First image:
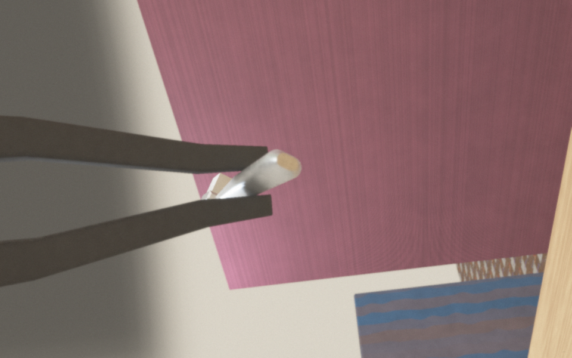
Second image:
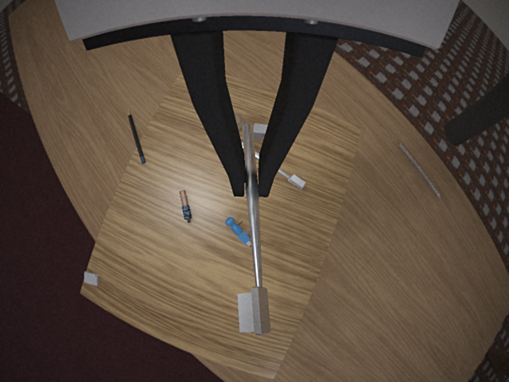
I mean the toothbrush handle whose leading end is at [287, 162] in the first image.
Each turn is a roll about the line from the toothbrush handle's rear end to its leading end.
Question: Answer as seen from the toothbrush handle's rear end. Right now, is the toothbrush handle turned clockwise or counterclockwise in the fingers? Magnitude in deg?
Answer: 30 deg counterclockwise
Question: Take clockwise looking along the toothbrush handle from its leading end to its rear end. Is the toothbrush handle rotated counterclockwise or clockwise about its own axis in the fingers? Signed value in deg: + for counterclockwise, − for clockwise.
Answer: -30
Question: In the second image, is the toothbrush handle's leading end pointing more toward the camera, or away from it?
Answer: away
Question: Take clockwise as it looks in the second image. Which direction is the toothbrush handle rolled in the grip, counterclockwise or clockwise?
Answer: counterclockwise
